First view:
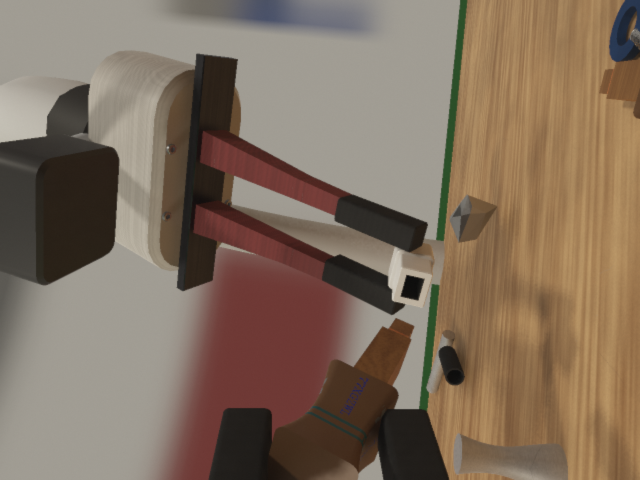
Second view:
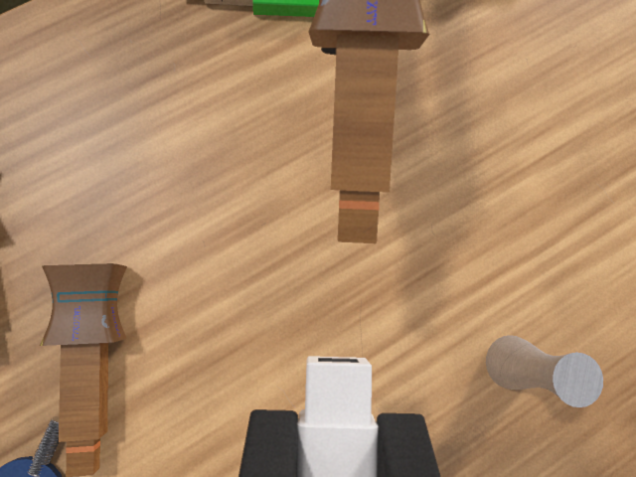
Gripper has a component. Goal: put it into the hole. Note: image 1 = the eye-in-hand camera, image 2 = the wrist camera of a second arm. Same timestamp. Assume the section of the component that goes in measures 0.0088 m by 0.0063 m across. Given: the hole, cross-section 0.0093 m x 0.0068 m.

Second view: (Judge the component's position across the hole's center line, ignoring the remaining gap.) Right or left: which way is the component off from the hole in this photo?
It's off to the right.

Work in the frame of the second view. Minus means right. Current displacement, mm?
-4 mm

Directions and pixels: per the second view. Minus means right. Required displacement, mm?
4 mm

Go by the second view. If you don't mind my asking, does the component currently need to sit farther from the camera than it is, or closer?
farther

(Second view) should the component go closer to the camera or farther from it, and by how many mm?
farther from the camera, 3 mm

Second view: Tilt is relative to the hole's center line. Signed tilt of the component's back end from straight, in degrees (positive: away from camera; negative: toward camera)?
-17°

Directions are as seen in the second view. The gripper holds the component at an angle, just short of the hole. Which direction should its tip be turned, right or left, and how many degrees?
Right, 2 degrees

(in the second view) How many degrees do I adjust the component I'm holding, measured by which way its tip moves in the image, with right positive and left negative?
2°

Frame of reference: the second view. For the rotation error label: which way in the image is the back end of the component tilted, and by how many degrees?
Right, 2°
